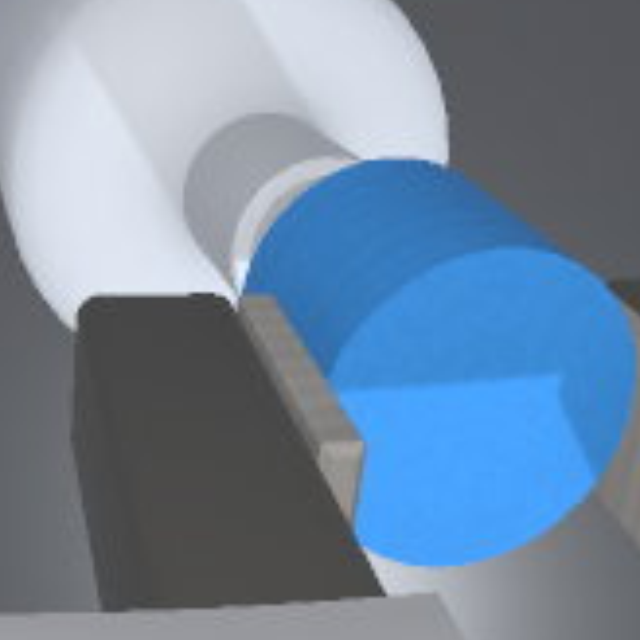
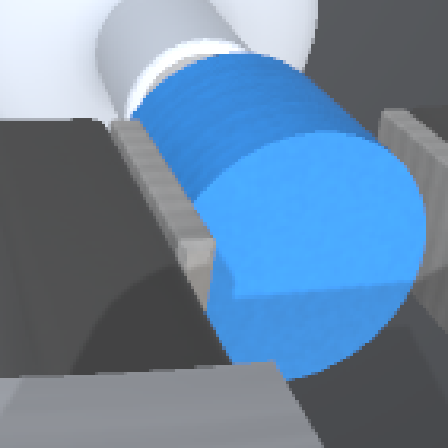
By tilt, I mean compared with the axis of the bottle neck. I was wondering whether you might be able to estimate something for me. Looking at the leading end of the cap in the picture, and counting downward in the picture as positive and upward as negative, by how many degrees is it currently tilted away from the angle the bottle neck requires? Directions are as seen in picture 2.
+3°
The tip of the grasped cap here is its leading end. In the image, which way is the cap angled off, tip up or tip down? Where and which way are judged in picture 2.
Tip down
